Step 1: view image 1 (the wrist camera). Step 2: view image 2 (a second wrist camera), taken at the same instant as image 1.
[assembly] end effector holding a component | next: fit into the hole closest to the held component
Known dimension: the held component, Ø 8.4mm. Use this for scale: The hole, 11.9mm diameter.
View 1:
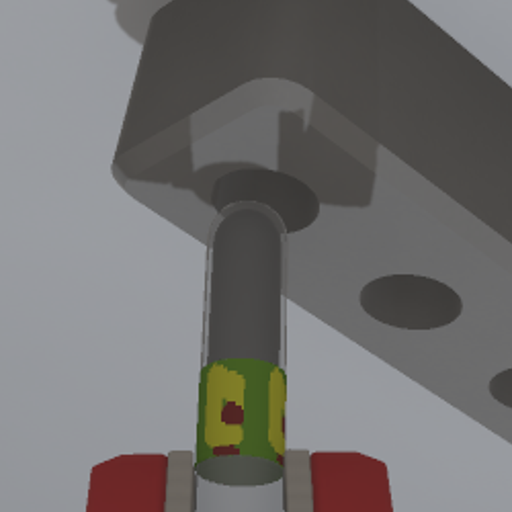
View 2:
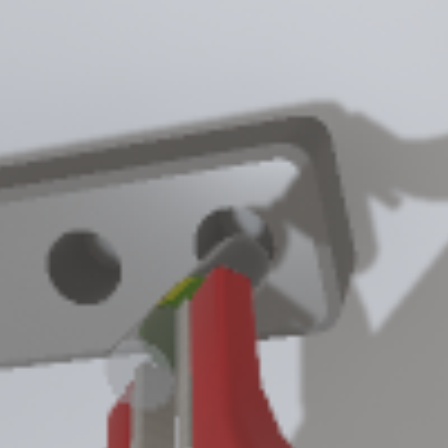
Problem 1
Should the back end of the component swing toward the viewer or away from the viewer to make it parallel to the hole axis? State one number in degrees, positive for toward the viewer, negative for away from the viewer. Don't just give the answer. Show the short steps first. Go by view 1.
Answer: If it were straight, the component would be seen about 55° from end-on
It's seen about 59° from end-on
Its back end leans 59 - 55 = 4° away from the viewer, so its tip points toward the viewer
So: +4
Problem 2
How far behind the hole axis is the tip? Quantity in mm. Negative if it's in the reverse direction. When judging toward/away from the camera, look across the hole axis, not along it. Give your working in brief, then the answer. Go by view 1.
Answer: View 1: tip at (248, 206), hole at (264, 202)
View 2: tip at (250, 255), hole at (234, 246)
Let g be the gap along the axis, d the offset away from view 1's camera, and s the offset to the right in view 1
s ≈ -1.6 mm
In view 1 it looks 0.7 mm out along the axis: 0.82 g + 0.58 d = 0.7
In view 2 it looks 2.6 mm across the axis (right is positive): -0.99 d - 0.14 s = 2.6
Solving: g = 2.6 mm, d = -2.4 mm
So: -2.4
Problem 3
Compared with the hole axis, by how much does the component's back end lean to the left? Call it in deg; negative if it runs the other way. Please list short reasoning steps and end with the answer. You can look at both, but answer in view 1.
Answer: Tip at (248, 206)
30 mm back along its center line: (239, 482)
If it were straight, that would be at (200, 468)
The difference has a component of 41.6 px to the right
At about 10.75 px/mm, that's 41.6 / 10.75 = 3.9 mm
Its back end leans asin(3.9 / 30) = 7° that way, so its tip points to the left
So: -7
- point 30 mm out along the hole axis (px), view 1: (219, 457)
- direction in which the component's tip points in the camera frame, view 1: [0.03, -0.84, 0.54]
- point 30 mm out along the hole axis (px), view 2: (183, 321)
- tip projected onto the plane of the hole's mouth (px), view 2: (253, 249)
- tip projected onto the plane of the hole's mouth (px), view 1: (252, 187)
